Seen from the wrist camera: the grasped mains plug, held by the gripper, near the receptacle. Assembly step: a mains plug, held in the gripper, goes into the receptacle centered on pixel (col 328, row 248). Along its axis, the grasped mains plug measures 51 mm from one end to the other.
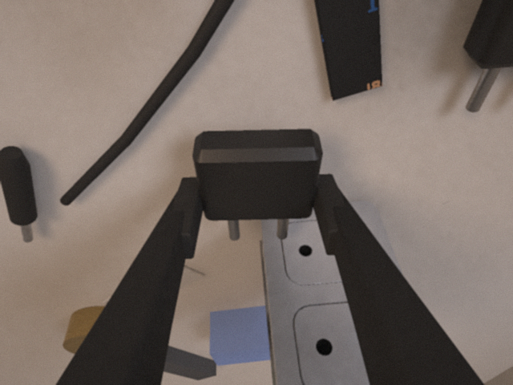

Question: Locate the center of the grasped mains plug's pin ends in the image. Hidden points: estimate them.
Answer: (258, 236)
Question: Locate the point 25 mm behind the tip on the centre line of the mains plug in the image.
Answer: (257, 196)
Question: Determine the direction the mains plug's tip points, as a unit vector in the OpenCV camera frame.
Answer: [0.01, 0.66, 0.76]
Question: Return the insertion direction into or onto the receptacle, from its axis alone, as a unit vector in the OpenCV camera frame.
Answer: [0.05, 0.66, 0.75]
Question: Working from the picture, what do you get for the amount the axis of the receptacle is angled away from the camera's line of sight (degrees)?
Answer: 33°
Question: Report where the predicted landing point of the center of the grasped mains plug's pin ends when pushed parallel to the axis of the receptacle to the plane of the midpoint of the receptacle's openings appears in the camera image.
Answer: (259, 248)
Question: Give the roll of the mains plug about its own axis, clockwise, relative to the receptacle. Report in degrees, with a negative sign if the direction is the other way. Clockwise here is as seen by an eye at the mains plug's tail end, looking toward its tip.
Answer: +3
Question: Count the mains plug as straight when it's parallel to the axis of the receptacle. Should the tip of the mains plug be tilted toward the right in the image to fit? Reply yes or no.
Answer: yes
